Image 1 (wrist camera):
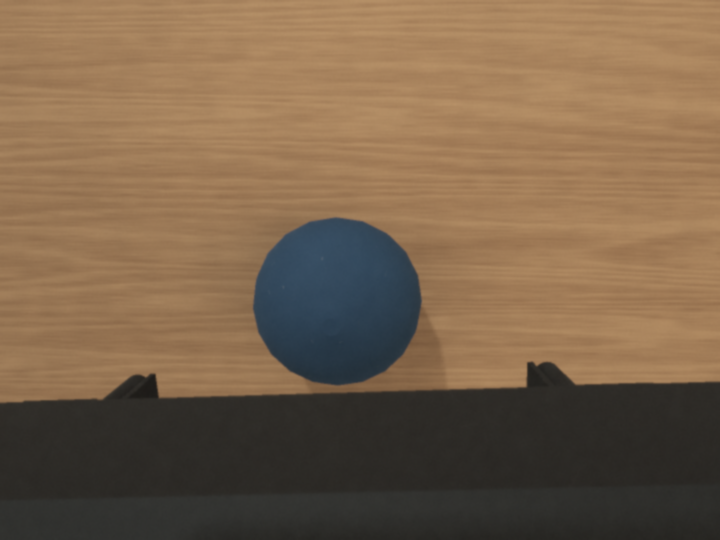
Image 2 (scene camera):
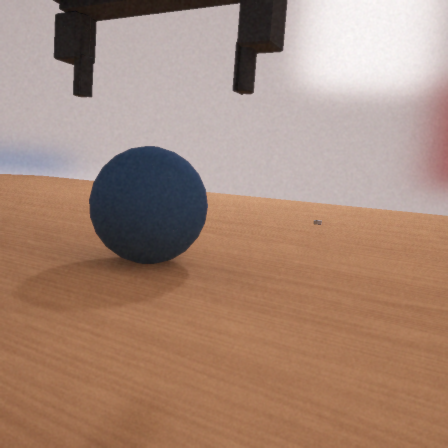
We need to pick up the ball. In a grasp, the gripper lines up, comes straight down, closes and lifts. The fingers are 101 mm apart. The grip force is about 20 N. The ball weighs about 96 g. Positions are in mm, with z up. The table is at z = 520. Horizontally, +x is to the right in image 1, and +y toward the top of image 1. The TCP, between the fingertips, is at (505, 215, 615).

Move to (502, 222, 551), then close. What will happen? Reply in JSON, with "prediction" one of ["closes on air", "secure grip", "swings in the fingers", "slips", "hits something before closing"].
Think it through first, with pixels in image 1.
Open fingertips: (220, 301) and (464, 293)
Their height above the table: 31 mm
Way in: clear.
The fingers overlap it by 36 mm from their tips.
Width at the pads: 67 mm
Once gripped, the pads press on it head-on.
Weight: about 96 g
Center of mass: (338, 300), 2 mm horizontally from the middle of where it's gripped
The pads can hold that.
Answer: {"prediction": "secure grip"}

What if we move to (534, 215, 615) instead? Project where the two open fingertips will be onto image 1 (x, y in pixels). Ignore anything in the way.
(262, 389) and (634, 378)

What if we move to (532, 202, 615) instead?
(256, 432) and (620, 422)

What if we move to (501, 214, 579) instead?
(194, 345) and (477, 336)
